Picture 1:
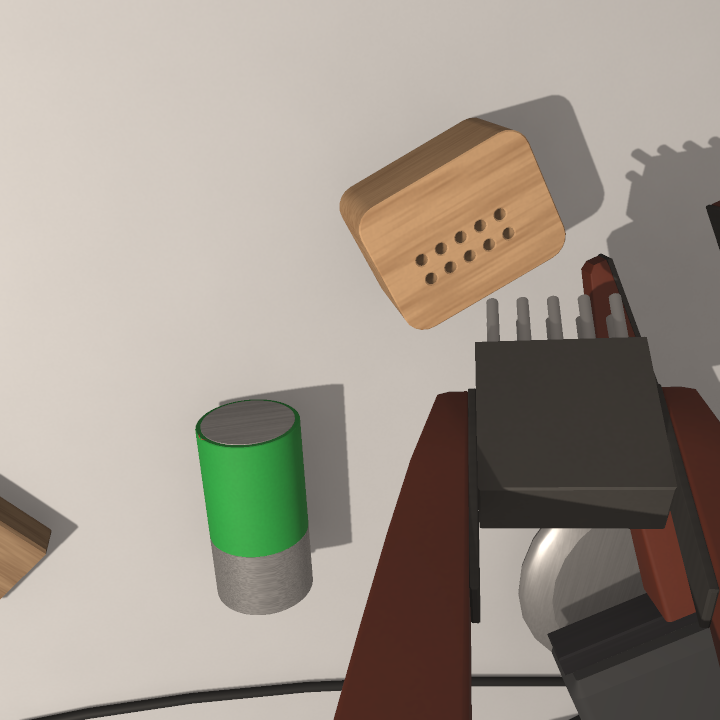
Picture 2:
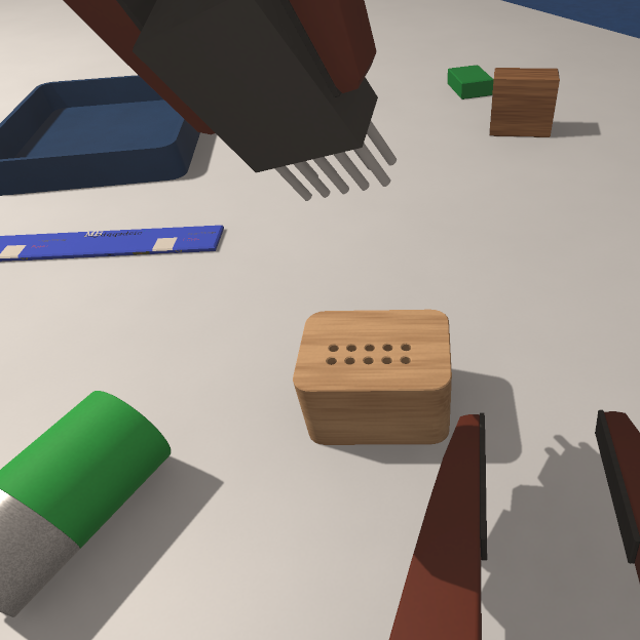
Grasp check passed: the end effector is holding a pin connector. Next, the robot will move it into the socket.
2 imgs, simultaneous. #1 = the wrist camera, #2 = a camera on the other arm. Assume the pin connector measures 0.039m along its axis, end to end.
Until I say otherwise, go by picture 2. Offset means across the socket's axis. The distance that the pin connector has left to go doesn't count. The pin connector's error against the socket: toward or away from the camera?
Away
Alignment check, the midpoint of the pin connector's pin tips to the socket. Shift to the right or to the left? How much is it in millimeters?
0.2 mm left
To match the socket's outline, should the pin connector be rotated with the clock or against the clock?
against
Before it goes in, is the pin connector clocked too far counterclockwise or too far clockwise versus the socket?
clockwise
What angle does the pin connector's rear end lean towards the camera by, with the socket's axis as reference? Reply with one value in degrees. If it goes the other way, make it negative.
13.6
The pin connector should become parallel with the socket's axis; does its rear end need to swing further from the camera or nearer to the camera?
Further
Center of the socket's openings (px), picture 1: (465, 246)
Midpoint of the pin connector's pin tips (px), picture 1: (552, 310)
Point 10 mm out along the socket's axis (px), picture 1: (480, 258)
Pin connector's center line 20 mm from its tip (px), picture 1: (561, 402)
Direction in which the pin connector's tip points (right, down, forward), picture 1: [0.08, -0.76, 0.64]
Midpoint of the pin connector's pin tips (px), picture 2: (348, 180)
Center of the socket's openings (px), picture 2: (369, 353)
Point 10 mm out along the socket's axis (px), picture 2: (365, 326)
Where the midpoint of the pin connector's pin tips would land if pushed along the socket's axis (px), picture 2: (369, 349)
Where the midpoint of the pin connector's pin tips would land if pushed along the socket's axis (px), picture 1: (462, 240)
